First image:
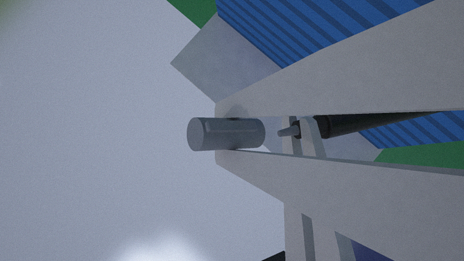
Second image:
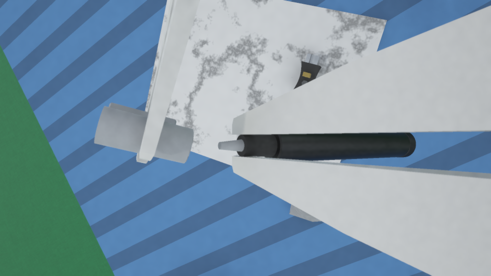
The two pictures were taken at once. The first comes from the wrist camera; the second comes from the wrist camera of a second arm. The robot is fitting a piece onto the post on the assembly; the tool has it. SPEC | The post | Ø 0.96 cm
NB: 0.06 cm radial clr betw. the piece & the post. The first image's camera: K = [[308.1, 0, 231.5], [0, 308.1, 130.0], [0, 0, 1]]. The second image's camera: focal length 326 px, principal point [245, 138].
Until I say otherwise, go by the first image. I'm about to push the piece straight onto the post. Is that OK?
No. Tilt the piece's rear end 8 degrees down in the image and 17 degrees farther from the camera, pivoting on its leading end. Shift the piece 2.4 mm down in the image. Then guide it straight on.
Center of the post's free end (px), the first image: [278, 133]
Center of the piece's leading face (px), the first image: [255, 133]
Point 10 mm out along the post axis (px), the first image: [259, 137]
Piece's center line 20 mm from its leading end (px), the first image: [218, 133]
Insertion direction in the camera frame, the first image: [0.92, -0.18, 0.36]
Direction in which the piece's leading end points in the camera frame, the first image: [0.80, -0.01, 0.60]
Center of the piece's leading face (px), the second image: [188, 146]
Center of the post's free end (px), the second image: [219, 145]
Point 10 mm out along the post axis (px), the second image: [195, 145]
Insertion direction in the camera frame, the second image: [0.85, 0.00, 0.52]
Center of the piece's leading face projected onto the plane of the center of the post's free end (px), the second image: [216, 146]
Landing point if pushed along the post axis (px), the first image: [278, 128]
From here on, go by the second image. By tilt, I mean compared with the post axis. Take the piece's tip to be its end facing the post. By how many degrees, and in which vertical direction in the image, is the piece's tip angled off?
14° down
